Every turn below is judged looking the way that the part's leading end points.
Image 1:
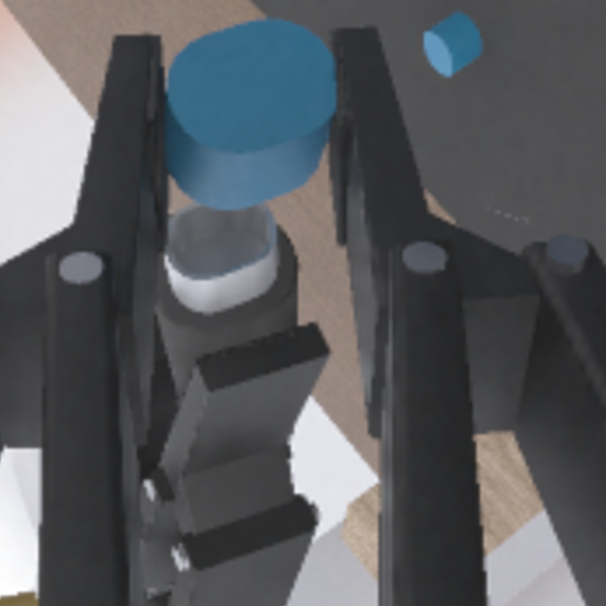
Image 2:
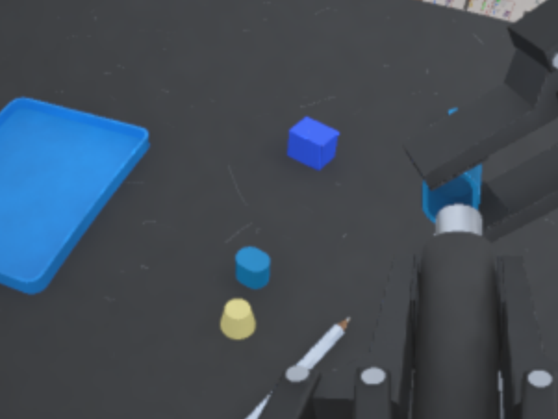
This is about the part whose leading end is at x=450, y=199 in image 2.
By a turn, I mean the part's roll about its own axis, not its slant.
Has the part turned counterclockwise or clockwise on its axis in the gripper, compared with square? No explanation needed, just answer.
counterclockwise
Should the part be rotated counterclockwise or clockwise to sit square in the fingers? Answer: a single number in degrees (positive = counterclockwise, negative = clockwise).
-21
